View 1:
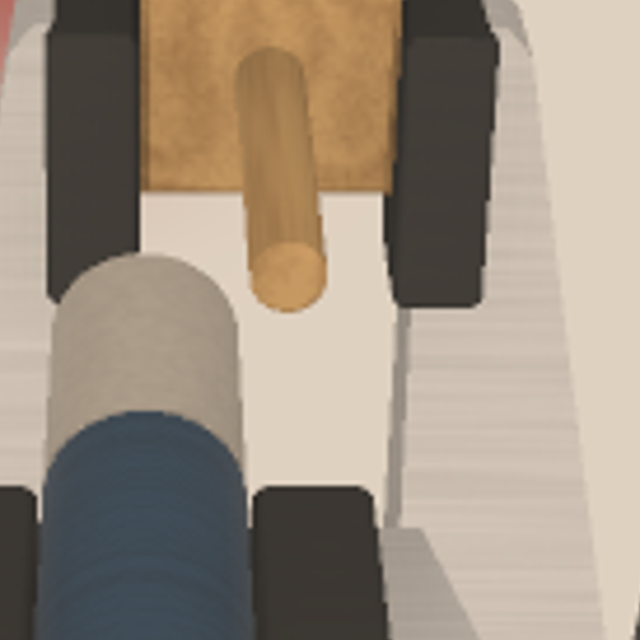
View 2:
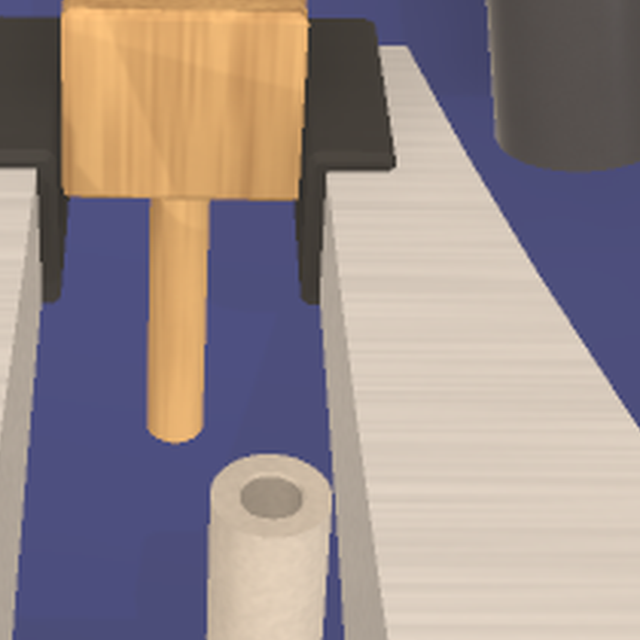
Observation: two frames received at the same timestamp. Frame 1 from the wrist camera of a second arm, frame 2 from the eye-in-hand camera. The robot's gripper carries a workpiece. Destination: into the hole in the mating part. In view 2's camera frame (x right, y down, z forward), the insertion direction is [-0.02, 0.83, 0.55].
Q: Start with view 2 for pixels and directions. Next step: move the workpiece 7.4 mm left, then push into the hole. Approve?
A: Not yet. That move goes the wrong way. Shift the workpiece 7.4 mm right. Then slide it straight in.
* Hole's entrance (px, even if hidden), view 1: (144, 338)
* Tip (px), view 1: (289, 282)
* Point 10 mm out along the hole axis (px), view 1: (144, 249)
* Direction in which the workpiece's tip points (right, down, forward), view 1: [0.02, 0.59, -0.80]
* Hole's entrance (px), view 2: (271, 494)
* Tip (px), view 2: (174, 429)
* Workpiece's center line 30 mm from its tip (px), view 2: (182, 71)
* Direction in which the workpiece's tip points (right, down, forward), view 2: [-0.03, 0.85, 0.52]
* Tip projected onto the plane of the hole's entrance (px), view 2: (173, 494)
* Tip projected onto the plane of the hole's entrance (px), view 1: (294, 340)
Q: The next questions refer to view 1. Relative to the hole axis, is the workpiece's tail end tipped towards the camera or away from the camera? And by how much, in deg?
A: Towards, 2°
